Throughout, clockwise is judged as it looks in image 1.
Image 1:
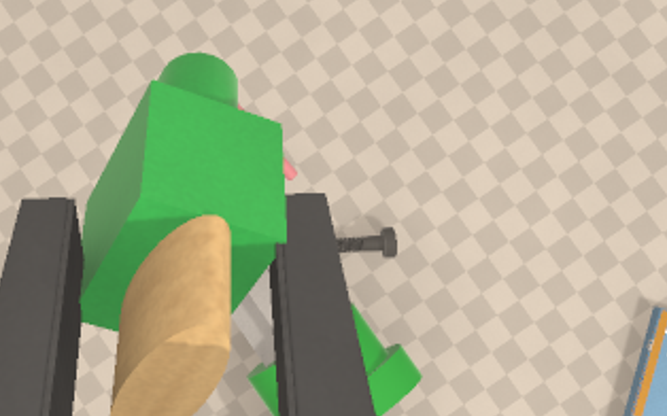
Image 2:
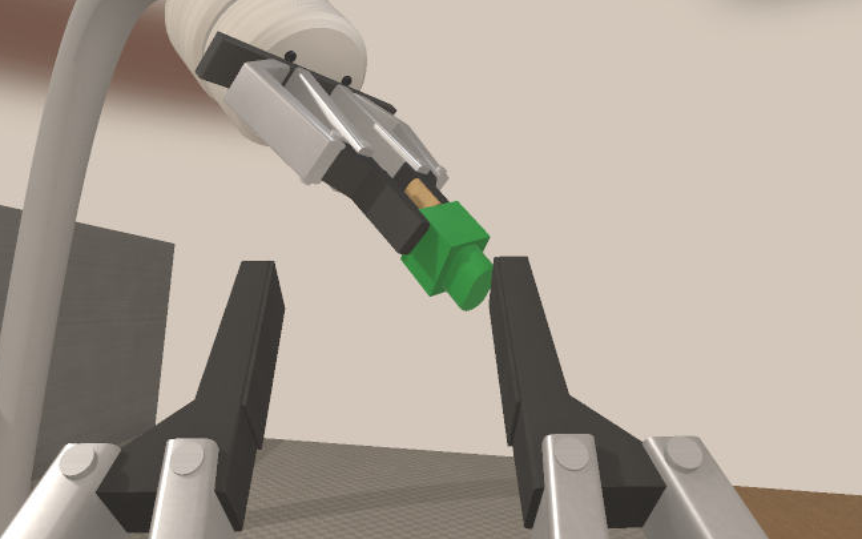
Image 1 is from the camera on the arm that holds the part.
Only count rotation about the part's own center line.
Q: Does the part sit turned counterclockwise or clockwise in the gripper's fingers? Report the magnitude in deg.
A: Clockwise, 25°
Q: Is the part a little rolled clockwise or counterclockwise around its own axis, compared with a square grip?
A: Clockwise
